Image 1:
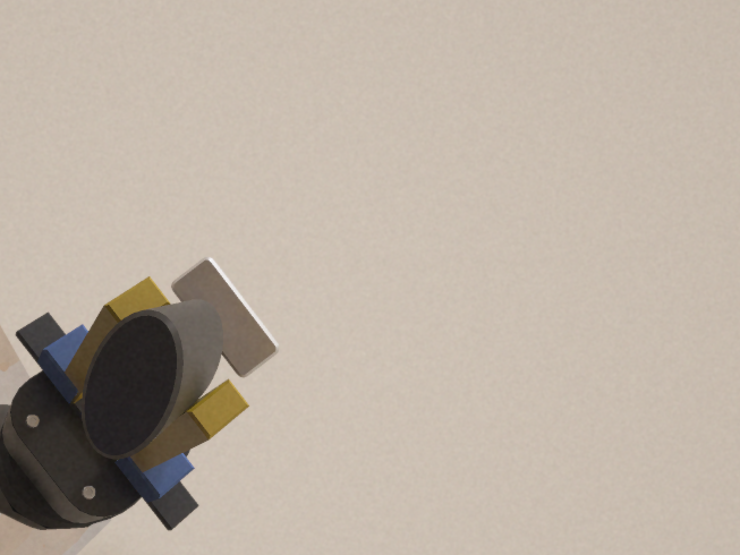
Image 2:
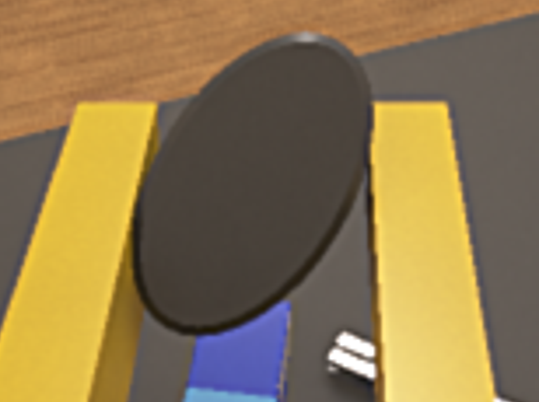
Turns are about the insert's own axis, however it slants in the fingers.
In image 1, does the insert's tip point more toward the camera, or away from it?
Toward
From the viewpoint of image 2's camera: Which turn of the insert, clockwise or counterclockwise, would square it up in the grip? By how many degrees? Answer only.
31° counterclockwise
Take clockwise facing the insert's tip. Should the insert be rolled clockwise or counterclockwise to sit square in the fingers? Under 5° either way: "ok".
Clockwise
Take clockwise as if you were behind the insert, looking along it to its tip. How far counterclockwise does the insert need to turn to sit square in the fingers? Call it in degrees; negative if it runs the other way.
31
